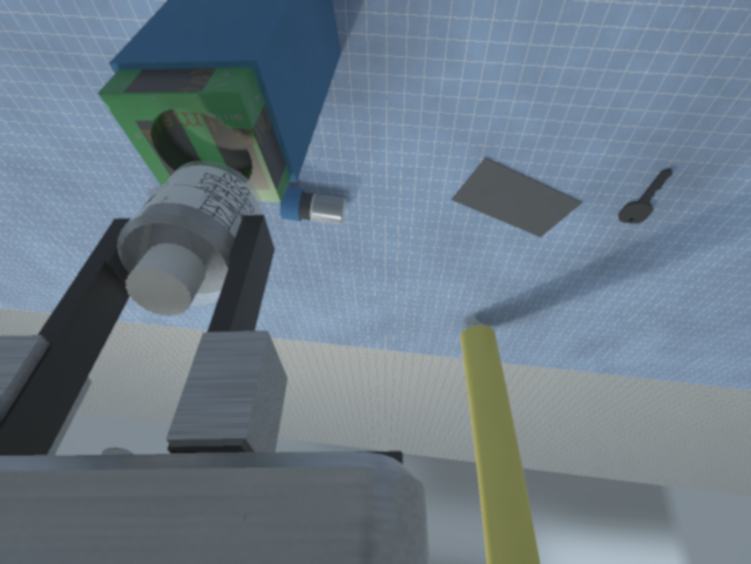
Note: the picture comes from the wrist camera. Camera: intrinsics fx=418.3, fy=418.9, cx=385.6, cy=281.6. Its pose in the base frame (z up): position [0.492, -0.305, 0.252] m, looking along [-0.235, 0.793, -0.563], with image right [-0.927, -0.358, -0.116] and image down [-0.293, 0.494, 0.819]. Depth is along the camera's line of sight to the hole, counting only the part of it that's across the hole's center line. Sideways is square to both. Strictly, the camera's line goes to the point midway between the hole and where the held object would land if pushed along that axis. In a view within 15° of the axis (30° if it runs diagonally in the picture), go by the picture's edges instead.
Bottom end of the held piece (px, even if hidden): (217, 202)
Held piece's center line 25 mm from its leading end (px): (193, 240)
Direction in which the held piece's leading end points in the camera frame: [0.00, -0.63, 0.78]
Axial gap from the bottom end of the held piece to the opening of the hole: 19 mm
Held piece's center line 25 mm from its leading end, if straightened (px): (192, 255)
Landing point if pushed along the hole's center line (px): (234, 168)
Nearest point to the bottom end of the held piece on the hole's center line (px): (183, 187)
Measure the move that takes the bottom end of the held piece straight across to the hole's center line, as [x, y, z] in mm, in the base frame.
[12.1, -2.3, 0.0]
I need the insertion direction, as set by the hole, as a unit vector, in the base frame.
[0.00, 0.00, -1.00]
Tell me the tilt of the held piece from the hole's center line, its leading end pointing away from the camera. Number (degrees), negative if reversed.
17
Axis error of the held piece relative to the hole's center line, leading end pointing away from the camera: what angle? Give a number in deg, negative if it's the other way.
17
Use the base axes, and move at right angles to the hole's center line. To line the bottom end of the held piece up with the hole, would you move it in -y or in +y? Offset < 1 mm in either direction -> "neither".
-y
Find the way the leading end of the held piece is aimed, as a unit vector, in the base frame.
[0.00, 0.30, -0.95]
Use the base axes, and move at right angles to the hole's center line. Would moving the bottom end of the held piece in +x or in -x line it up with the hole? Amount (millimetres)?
12 mm +x
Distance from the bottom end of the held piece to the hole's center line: 12 mm
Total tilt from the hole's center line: 18°
